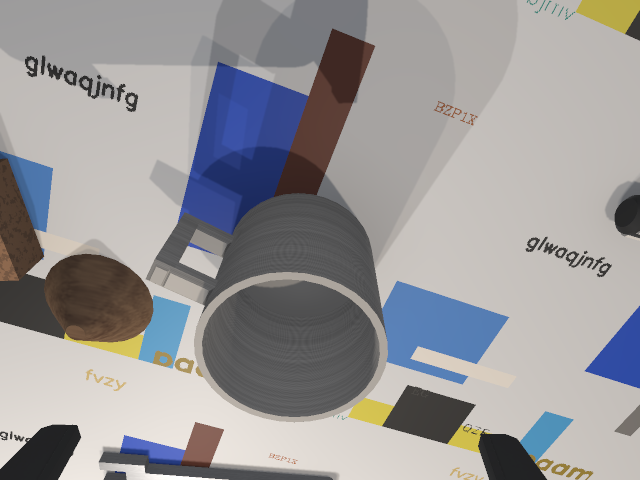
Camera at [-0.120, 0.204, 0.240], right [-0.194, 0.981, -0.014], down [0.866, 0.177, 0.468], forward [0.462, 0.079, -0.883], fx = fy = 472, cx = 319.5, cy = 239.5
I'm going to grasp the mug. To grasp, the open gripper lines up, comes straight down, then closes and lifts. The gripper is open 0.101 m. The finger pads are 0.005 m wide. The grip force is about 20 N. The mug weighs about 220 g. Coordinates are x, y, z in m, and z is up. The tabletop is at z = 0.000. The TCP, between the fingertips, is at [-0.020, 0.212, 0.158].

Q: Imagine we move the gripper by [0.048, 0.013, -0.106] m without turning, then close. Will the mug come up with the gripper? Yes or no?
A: Yes

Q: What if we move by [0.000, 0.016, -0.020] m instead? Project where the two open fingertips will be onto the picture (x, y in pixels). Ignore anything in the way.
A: [168, 381] and [512, 388]

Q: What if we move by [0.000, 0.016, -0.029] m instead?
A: [175, 359] and [500, 366]

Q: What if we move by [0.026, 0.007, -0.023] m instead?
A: [137, 430] and [451, 436]

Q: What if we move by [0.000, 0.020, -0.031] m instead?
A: [192, 357] and [512, 364]

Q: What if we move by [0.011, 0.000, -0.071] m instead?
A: [163, 302] and [418, 307]
